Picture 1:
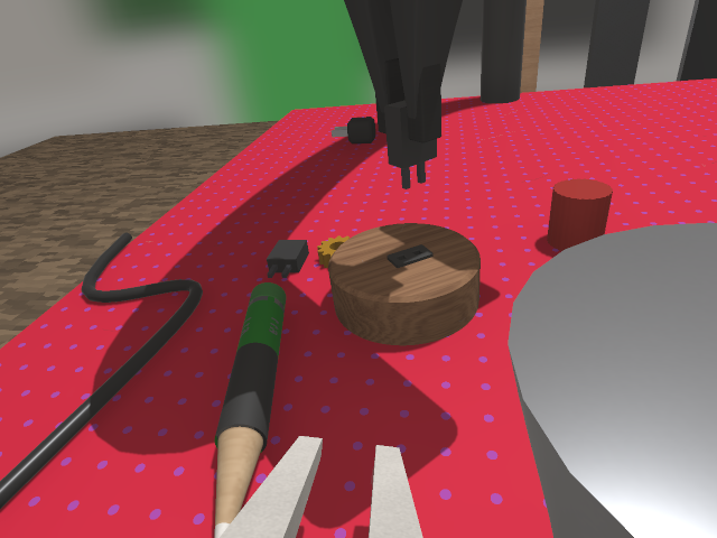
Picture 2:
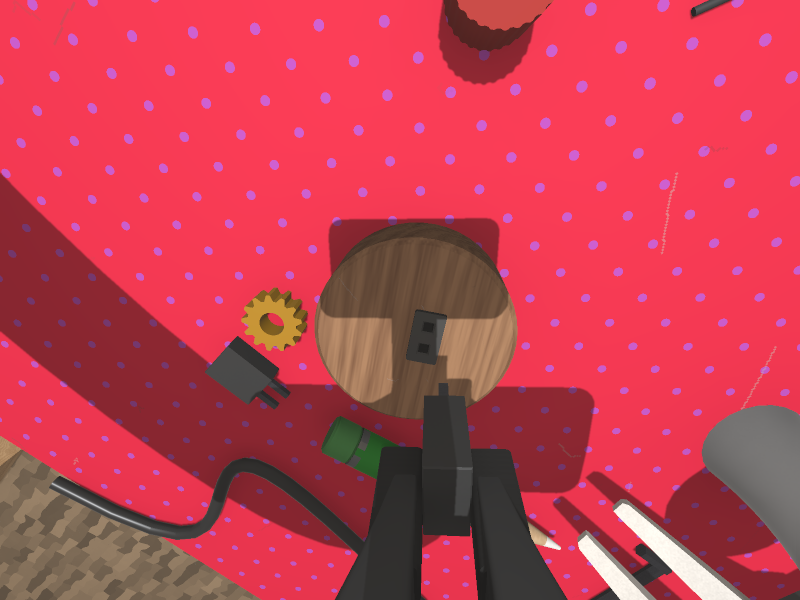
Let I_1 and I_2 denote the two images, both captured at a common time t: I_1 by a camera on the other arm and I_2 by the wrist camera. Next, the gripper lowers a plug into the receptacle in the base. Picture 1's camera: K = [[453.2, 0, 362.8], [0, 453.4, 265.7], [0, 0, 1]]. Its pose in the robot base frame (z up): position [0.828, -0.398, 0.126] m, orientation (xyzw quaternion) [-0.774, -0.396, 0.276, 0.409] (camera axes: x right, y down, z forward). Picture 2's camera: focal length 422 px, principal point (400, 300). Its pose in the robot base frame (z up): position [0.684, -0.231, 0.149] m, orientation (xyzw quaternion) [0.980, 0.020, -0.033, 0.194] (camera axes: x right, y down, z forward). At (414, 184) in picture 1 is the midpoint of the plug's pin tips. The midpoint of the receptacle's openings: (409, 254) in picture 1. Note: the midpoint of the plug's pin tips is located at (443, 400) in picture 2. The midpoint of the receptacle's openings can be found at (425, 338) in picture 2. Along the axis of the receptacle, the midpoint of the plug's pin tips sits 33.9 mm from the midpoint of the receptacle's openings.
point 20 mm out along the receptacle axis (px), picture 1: (407, 213)
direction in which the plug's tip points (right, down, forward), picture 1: [0.10, 0.85, 0.51]
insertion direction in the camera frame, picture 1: [0.10, 0.85, 0.51]
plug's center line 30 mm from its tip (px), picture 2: (446, 495)
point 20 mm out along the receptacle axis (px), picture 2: (424, 371)
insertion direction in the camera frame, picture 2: [0.07, -0.38, 0.92]
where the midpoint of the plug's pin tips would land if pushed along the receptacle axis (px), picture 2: (440, 338)
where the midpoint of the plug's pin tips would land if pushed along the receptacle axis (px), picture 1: (417, 258)

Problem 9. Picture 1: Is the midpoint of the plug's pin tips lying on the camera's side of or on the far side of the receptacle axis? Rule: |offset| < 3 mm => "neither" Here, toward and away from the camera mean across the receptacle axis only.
camera's side

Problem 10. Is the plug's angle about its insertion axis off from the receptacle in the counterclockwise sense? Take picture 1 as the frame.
Yes.

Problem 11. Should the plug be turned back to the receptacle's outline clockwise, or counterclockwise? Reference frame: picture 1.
clockwise
